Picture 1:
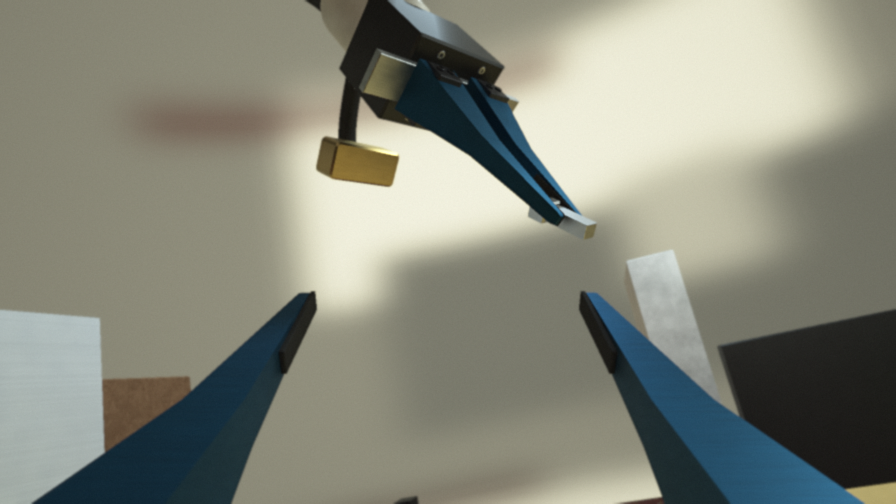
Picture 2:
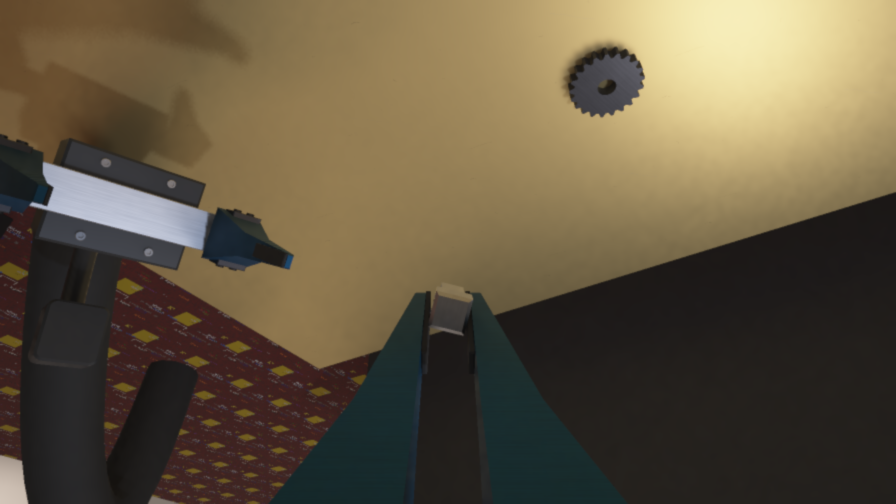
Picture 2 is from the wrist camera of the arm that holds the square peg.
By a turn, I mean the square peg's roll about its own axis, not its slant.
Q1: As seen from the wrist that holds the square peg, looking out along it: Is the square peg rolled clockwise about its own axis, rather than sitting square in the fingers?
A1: Yes

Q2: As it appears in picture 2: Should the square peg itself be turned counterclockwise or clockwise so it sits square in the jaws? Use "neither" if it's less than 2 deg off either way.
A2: Counterclockwise
